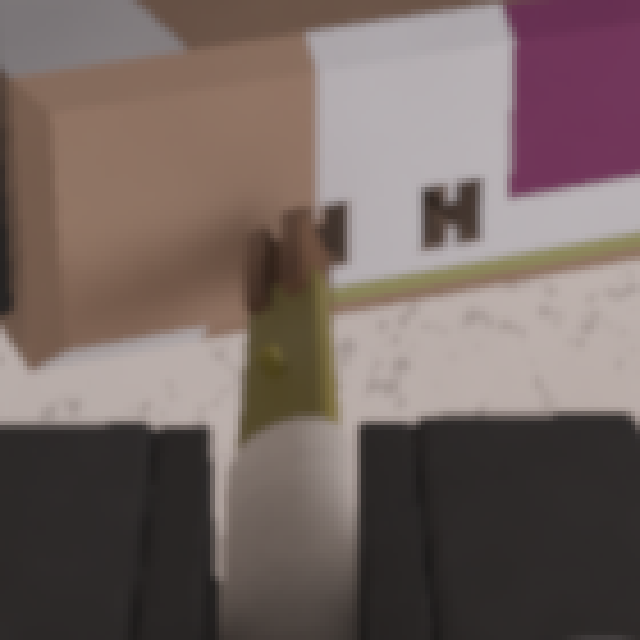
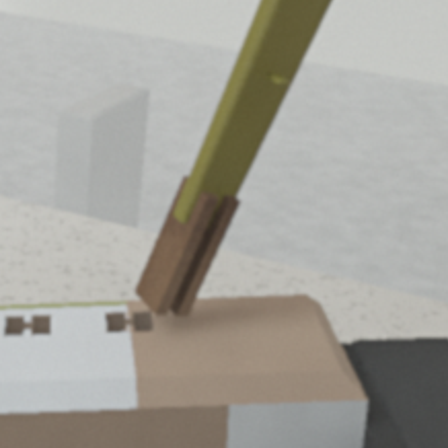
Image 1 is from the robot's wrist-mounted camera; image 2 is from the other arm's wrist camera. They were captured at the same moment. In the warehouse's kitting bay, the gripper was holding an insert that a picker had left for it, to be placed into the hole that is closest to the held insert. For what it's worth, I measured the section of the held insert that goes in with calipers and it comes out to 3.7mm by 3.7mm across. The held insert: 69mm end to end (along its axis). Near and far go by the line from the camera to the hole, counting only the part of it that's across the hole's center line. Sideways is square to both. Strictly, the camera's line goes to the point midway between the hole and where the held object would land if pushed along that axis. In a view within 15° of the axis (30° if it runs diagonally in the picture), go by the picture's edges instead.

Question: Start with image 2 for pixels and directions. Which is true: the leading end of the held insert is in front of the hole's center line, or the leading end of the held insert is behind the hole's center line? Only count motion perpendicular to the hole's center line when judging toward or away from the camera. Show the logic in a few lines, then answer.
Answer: Image 2: tip at (160, 304), hole at (129, 321)
Image 1: tip at (288, 244), hole at (317, 238)
Let g be the gap along the axis, d the offset away from image 2's camera, and s the offset to the right in image 2
s ≈ 2.7 mm
In image 2 it looks 1.4 mm out along the axis: 0.91 g + 0.42 d - 0.01 s = 1.4
In image 1 it looks 1.4 mm across the axis (down is positive): 0.7 d + 0.71 s = 1.4
Solving: g = 1.9 mm, d = -0.7 mm
Final answer: In front
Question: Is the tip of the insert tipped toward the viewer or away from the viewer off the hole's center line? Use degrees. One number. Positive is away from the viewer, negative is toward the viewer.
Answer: 1
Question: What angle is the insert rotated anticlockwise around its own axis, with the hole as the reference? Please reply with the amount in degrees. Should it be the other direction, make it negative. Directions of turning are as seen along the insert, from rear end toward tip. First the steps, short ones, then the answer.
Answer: Across its tip, its midline runs from (143, 303) to (176, 305)
Matched to the hole, that would run from (140, 298) to (180, 311)
So it's rolled about 29° anticlockwise
Final answer: 29
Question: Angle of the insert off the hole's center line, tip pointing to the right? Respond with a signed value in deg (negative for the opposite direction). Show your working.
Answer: Tip at (160, 304)
20 mm back along its center line: (258, 85)
If it were straight, that would be at (162, 68)
The difference has a component of 96.3 px to the right
At about 12.98 px/mm, that's 96.3 / 12.98 = 7.4 mm
Its rear end leans asin(7.4 / 20) = 22° that way, so its tip points to the left
Final answer: -22
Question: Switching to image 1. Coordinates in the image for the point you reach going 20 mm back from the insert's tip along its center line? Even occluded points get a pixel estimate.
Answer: (288, 380)
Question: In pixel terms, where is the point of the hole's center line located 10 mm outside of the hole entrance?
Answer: (382, 301)
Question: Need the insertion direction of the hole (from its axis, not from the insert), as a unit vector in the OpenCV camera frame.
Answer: [-0.35, -0.48, 0.80]
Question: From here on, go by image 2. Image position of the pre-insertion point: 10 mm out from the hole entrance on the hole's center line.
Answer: (129, 212)
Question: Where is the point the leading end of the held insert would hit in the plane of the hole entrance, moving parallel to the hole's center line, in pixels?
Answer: (160, 324)
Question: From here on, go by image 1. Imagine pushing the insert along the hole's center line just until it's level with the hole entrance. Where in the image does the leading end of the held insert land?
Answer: (277, 232)
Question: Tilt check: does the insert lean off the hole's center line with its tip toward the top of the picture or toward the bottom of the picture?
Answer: Up
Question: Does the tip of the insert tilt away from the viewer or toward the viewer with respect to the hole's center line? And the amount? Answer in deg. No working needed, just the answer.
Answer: Away, 16°
